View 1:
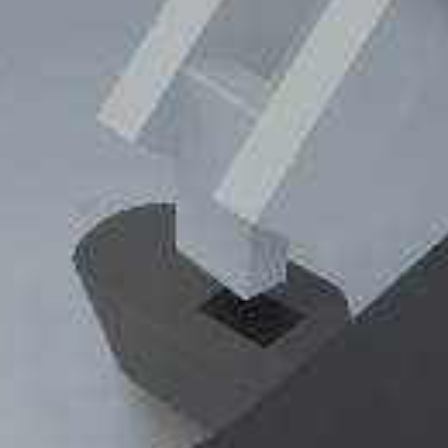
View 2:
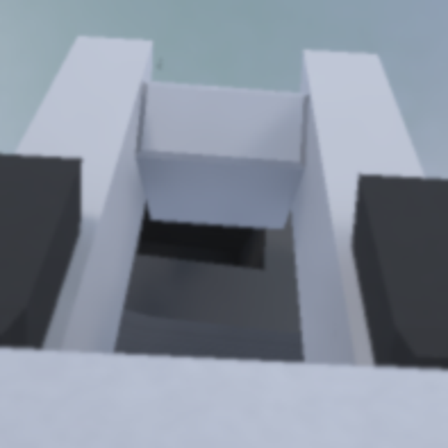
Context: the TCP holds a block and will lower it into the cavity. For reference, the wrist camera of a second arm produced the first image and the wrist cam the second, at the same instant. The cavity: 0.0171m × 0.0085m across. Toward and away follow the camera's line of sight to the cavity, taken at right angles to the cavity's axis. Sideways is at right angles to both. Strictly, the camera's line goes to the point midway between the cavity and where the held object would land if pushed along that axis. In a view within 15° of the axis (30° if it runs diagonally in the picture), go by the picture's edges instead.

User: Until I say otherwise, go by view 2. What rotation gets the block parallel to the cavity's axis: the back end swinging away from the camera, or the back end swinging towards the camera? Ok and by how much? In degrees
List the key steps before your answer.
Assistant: If it were straight, the block would be seen about 27° from end-on
It's seen about 12° from end-on
Its back end leans 27 - 12 = 15° towards the camera, so its tip points away from the camera
Answer: 15° away
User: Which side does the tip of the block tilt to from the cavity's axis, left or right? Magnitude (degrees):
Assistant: 5° right
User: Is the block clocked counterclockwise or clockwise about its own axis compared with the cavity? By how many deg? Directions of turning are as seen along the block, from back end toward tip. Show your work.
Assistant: Across its tip, its midline runs from (159, 190) to (279, 199)
Matched to the cavity, that would run from (159, 190) to (279, 199)
So it's rolled about 0°
Answer: 0°
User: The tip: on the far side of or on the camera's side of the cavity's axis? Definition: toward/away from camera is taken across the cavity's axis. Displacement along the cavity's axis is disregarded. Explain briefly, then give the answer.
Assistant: View 2: tip at (219, 194), cavity at (203, 232)
View 1: tip at (229, 266), cavity at (250, 312)
Let g be the gap along the axis, d the offset away from view 2's camera, and s the offset to the right in view 2
s ≈ -0.3 mm
In view 2 it looks 5.1 mm out along the axis: 0.42 g + 0.91 d = 5.1
In view 1 it looks 7.7 mm out along the axis: 0.77 g - 0.08 d + 0.63 s = 7.7
Solving: g = 10.3 mm, d = 0.8 mm
Answer: Far side
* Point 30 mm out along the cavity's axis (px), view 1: (200, 161)
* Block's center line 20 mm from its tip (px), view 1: (237, 159)
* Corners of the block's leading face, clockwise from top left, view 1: (180, 250), (214, 235), (279, 282), (245, 299)
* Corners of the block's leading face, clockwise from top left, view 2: (162, 165), (281, 174), (278, 224), (157, 215)
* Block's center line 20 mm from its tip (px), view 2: (221, 155)
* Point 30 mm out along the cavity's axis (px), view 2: (257, 129)
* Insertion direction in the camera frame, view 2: [-0.25, 0.53, 0.81]
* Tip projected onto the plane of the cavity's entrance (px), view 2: (203, 226)
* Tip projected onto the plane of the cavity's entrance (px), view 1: (246, 315)
